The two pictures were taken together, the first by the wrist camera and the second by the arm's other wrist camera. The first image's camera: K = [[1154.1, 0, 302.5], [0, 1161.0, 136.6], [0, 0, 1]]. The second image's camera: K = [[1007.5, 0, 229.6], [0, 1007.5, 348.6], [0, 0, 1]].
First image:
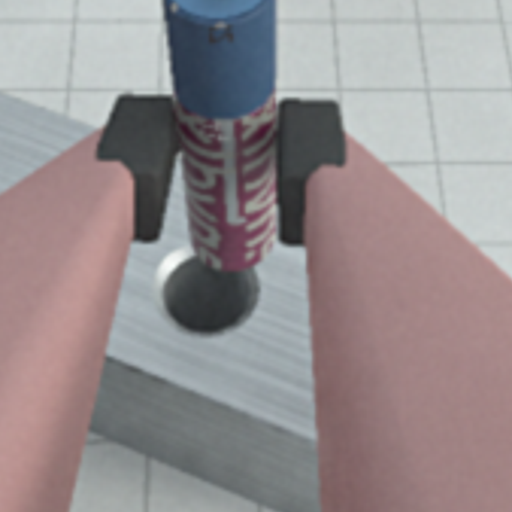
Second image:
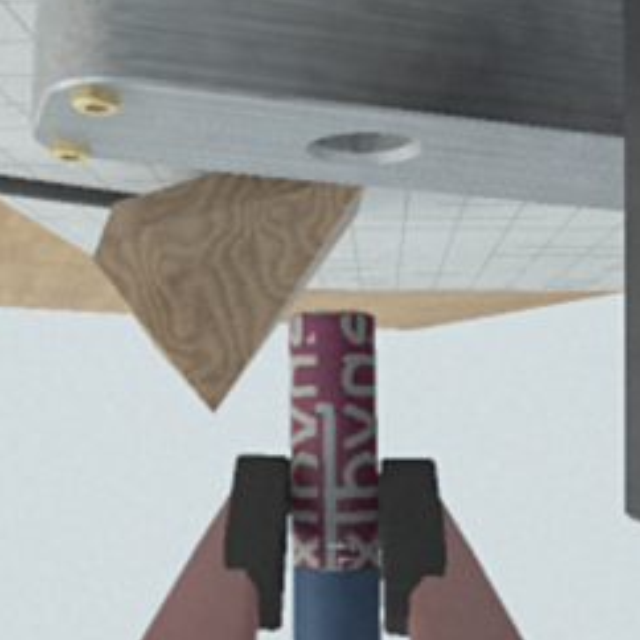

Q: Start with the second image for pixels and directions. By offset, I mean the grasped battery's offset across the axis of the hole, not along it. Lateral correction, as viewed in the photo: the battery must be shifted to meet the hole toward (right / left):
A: Right
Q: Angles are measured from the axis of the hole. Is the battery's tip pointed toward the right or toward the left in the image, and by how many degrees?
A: Toward the left, 2°
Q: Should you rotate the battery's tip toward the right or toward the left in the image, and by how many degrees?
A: Toward the right, 2°
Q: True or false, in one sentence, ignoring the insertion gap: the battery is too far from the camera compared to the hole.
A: False, it is not too far from the camera.
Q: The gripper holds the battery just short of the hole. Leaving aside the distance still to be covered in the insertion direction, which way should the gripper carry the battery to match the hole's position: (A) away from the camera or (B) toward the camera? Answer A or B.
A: A
